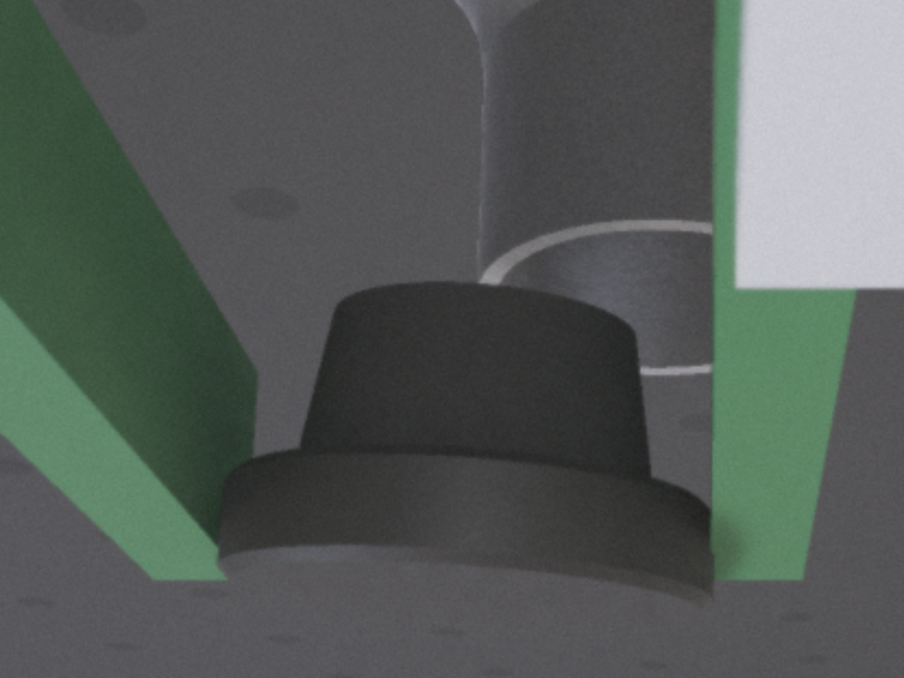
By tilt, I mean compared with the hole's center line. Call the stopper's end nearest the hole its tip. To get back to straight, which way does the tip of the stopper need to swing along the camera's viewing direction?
Away from the camera

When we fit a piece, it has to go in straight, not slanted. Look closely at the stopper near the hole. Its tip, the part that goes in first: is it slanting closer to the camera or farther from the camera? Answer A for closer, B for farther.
A

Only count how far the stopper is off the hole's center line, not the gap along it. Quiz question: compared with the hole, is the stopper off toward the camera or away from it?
Toward it

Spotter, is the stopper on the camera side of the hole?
Yes

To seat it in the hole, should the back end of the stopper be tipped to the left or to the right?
right

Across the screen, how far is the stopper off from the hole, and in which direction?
15.4 mm to the left

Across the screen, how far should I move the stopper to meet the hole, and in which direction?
15.4 mm to the right

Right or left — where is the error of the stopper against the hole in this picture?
Left
